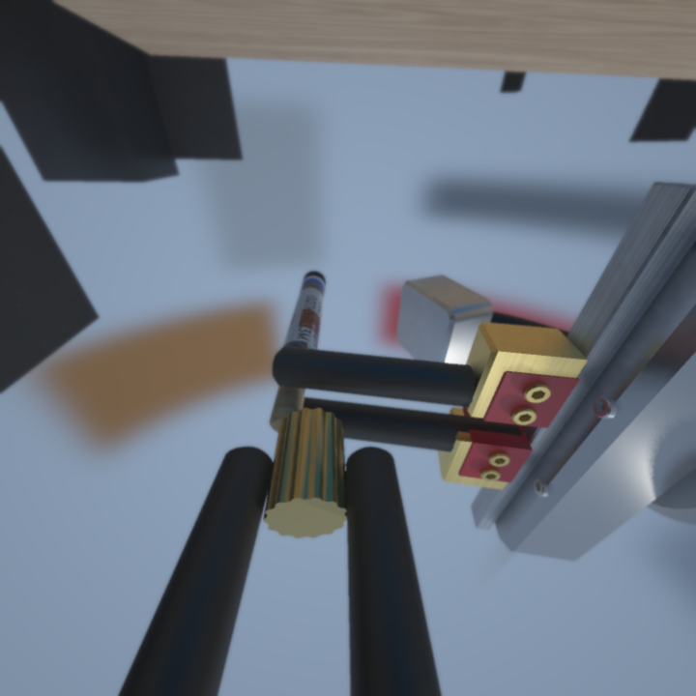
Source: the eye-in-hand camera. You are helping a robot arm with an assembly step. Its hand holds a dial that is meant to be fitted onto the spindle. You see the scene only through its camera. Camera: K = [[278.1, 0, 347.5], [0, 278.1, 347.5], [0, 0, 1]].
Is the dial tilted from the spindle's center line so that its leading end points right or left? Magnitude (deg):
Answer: left, 2.3°
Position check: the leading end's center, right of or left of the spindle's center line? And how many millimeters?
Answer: right, 7.6 mm
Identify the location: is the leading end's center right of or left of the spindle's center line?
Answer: right
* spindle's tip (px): [283, 426]
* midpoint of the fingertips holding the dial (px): [310, 458]
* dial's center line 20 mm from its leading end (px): [307, 504]
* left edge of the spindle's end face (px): [272, 425]
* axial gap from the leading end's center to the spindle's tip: 1.2 mm
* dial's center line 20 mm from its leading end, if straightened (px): [303, 505]
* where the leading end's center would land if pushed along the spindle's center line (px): [311, 426]
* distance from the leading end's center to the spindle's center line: 7.8 mm
